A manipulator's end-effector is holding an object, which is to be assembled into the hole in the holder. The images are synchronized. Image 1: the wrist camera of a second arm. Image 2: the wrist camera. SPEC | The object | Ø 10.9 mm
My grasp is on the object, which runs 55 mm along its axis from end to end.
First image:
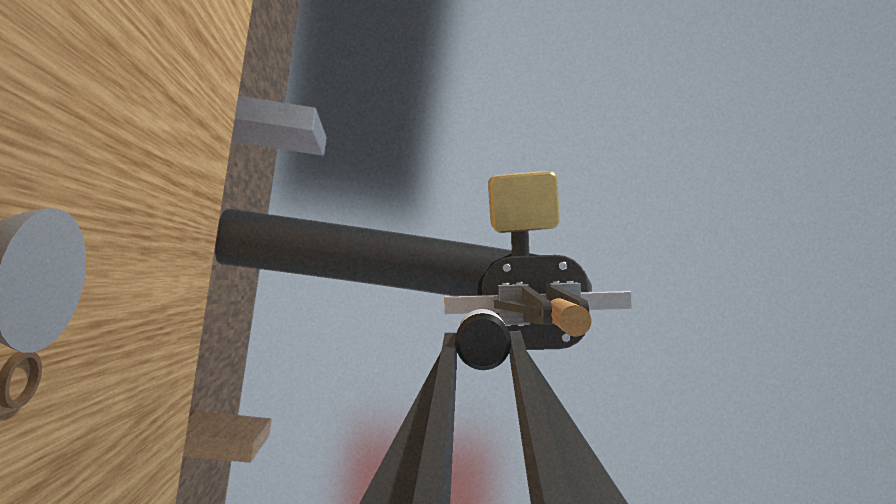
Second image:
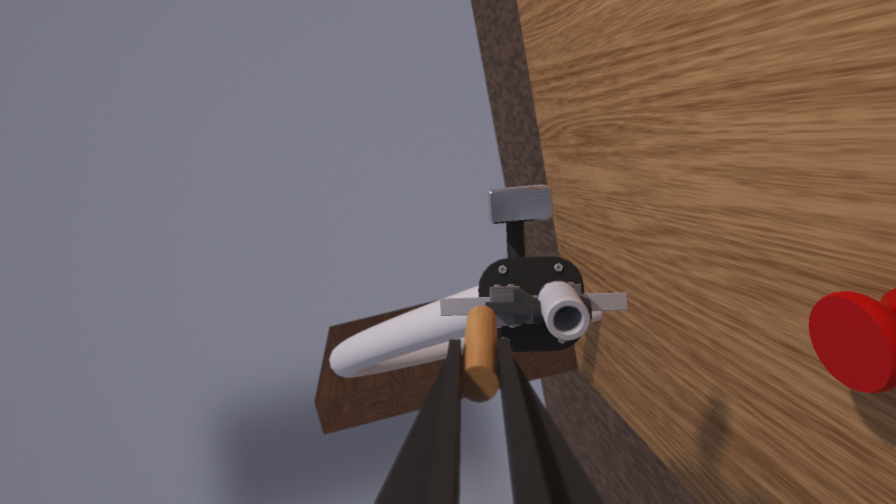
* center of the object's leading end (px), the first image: [575, 320]
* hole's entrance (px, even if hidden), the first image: [482, 333]
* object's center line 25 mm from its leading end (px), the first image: [566, 315]
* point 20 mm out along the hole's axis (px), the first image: [481, 328]
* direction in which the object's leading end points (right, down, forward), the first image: [-0.11, -0.04, -0.99]
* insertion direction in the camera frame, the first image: [-0.07, -0.05, -1.00]
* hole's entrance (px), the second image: [568, 320]
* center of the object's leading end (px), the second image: [481, 319]
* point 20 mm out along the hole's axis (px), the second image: [578, 339]
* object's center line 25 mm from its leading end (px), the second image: [480, 344]
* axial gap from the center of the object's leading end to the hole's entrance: 5 mm
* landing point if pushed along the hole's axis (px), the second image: [481, 315]
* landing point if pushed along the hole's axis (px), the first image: [577, 321]
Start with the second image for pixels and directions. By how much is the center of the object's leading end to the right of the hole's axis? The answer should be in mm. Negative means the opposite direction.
-31
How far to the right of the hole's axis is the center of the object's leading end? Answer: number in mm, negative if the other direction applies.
-31
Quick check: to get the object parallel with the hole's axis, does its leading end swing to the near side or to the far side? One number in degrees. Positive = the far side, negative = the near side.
-1
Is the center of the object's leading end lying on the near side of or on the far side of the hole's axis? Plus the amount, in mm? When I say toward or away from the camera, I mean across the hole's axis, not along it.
near side, 11 mm
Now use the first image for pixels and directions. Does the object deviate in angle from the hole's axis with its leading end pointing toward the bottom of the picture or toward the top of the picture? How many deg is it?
down, 1 degree
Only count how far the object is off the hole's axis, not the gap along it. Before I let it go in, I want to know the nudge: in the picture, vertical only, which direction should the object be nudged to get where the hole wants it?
Down
